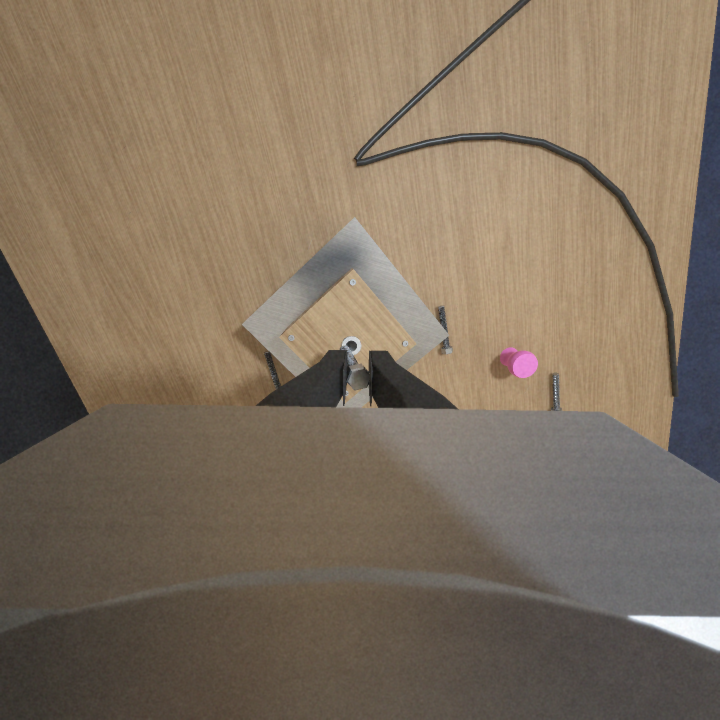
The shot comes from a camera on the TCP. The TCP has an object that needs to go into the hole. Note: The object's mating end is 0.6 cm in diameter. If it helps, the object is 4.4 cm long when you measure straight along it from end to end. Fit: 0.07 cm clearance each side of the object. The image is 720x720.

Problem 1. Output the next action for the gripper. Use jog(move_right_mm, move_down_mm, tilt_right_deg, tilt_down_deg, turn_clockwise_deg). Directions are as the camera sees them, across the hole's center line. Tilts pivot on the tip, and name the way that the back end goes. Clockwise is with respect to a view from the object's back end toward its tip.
jog(4.7, 6.3, -7, 0, 0)
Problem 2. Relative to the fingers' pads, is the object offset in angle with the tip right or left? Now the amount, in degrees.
Left, 11 degrees
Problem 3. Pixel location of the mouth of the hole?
x=351, y=346
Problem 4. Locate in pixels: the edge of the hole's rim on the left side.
x=345, y=346
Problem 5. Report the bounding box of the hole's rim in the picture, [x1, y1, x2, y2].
[345, 340, 357, 351]
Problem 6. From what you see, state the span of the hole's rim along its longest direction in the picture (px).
11 px
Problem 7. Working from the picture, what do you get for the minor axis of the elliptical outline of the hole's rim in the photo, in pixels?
11 px
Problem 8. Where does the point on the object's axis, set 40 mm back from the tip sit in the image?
x=357, y=376
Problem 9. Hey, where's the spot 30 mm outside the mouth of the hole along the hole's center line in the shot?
x=352, y=360
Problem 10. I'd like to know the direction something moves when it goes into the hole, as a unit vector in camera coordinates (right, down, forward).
[-0.06, -0.30, 0.95]
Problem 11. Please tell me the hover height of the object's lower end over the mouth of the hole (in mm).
32.5 mm
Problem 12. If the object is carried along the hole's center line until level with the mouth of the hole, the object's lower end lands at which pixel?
x=343, y=336
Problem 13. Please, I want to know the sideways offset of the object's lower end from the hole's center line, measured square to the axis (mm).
7.9 mm
